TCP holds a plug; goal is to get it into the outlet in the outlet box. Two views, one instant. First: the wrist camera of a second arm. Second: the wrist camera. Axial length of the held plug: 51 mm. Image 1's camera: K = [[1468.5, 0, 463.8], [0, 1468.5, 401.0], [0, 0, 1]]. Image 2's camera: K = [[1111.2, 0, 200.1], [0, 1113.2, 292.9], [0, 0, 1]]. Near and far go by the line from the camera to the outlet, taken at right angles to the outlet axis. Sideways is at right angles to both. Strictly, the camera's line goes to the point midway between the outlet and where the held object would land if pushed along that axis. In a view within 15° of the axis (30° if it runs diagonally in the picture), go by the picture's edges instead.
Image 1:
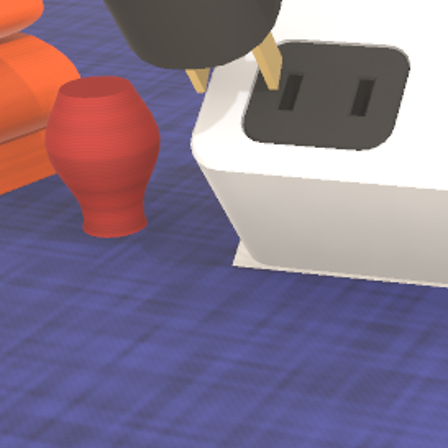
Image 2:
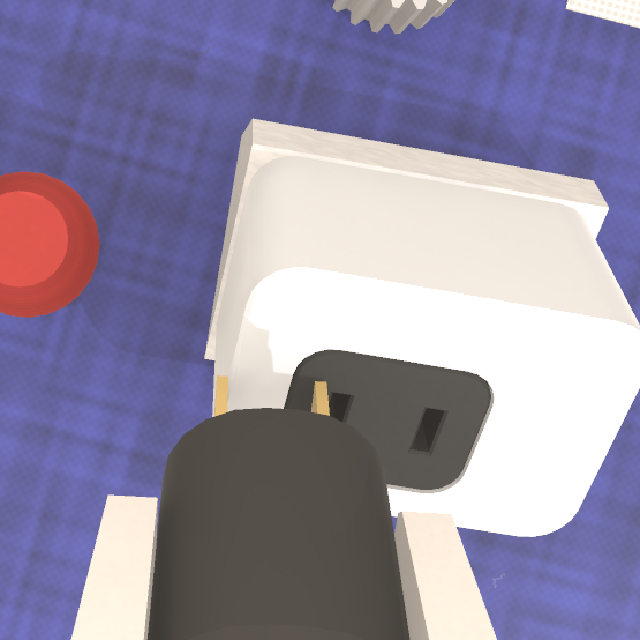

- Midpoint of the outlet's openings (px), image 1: [325, 93]
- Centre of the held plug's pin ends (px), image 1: [240, 77]
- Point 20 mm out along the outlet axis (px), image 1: [293, 13]
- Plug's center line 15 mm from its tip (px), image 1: [212, 18]
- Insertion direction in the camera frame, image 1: [0.16, 0.43, 0.89]
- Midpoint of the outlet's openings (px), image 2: [381, 424]
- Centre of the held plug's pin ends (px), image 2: [269, 396]
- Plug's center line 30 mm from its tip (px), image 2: [273, 568]
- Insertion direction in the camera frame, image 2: [0.04, -0.54, 0.84]
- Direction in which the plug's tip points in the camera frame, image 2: [0.04, -0.54, 0.84]
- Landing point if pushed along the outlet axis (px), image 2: [269, 394]
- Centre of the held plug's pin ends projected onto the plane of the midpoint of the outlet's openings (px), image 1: [241, 78]
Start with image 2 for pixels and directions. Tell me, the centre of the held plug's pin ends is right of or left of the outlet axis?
Left
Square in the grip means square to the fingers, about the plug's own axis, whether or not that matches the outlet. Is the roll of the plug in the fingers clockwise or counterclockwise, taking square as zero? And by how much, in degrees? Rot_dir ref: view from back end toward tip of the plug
0°
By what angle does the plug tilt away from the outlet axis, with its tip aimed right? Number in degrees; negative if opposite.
0
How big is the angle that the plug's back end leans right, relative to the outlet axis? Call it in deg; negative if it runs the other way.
0
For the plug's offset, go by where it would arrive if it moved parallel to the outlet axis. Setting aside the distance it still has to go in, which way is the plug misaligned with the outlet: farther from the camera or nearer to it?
Nearer
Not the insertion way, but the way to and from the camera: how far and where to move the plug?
6.5 mm farther from the camera
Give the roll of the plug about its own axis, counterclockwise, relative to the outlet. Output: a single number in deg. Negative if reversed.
8
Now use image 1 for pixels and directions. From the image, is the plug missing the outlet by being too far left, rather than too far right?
Yes
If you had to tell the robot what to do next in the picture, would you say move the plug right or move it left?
I'd say move it right.
